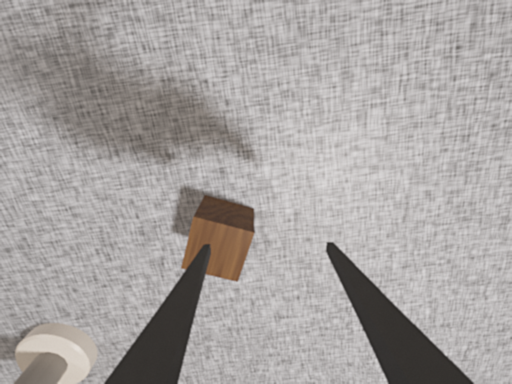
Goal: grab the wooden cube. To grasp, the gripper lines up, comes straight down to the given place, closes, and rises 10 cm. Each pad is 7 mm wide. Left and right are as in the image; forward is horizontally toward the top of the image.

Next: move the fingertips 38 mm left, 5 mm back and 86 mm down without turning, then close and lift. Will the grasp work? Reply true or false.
false

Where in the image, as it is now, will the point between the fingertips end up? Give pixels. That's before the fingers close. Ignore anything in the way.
(221, 202)
